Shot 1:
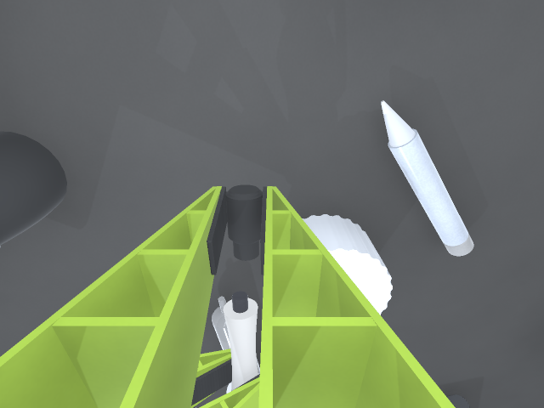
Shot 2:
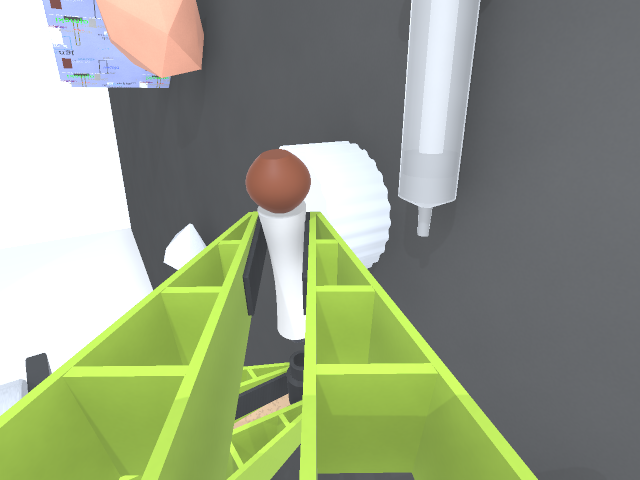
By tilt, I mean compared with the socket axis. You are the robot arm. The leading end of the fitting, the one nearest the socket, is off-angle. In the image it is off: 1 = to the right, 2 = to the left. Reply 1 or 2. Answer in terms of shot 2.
1
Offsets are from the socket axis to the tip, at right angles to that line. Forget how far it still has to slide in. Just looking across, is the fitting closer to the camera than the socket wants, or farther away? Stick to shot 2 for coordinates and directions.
closer
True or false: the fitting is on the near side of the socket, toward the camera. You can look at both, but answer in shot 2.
True
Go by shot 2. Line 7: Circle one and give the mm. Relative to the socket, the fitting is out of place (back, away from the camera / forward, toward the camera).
Forward, toward the camera, 4 mm
